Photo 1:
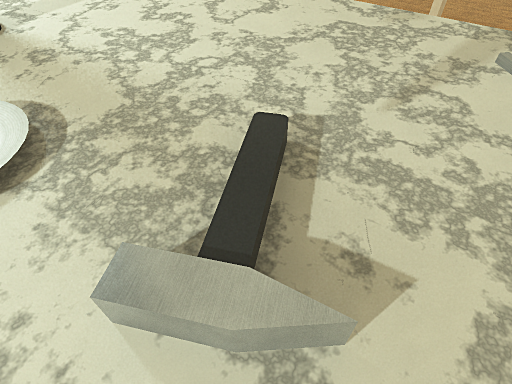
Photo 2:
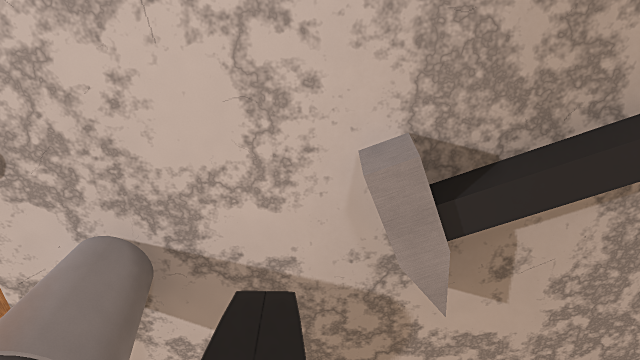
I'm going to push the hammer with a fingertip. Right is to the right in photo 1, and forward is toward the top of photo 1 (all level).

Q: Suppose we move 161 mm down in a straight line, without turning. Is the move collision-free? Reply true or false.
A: false
